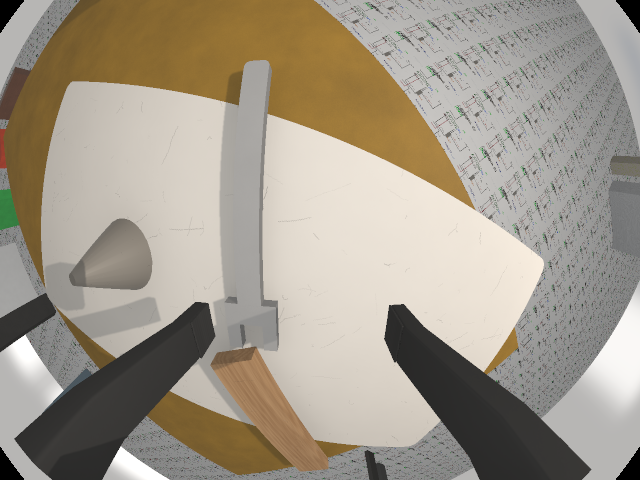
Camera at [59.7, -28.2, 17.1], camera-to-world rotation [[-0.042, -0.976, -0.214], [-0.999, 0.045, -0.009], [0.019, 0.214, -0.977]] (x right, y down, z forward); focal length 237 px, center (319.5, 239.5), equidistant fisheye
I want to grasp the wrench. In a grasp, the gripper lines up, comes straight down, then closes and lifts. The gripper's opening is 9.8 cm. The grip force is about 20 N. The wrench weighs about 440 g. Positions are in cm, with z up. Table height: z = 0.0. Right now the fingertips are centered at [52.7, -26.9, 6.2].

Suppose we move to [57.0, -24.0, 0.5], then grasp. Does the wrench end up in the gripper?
Yes

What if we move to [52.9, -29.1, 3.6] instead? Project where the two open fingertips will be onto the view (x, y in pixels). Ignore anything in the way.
[257, 298] and [407, 296]

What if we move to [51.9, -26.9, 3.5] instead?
[229, 310] and [374, 311]
